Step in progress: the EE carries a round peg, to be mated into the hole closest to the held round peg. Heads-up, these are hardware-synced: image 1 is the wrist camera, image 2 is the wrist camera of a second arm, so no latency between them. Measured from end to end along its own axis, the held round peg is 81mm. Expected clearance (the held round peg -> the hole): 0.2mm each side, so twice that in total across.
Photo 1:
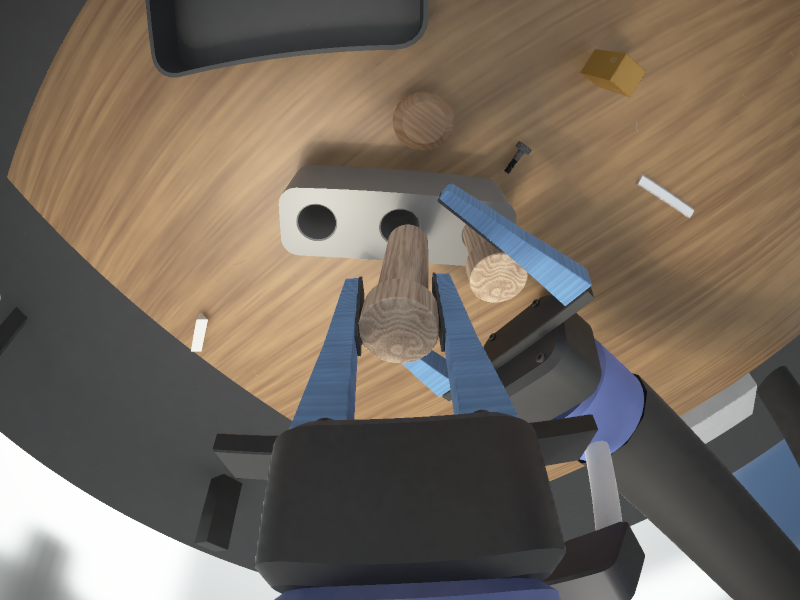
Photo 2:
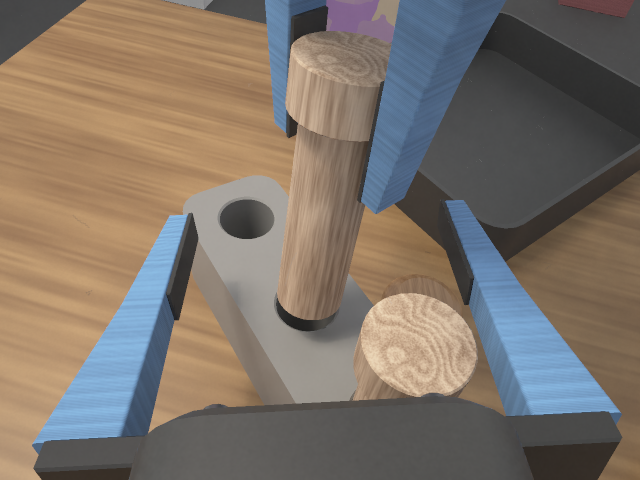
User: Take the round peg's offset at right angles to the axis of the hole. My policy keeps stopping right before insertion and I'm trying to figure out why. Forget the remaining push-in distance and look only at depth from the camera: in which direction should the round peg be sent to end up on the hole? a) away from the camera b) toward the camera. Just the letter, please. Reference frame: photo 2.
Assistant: a
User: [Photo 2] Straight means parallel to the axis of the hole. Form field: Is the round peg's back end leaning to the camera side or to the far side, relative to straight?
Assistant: The back end leans 7° to the far side.
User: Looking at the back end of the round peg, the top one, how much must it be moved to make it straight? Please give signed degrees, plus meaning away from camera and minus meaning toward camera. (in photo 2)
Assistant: -7°
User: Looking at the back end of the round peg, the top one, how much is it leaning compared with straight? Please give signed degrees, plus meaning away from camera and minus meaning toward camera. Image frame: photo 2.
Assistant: +7°
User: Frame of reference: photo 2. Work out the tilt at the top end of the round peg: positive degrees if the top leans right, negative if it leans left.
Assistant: +2°
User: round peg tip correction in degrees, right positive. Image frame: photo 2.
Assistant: 2
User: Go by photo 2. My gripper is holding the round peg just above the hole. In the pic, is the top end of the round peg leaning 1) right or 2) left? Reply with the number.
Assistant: 1
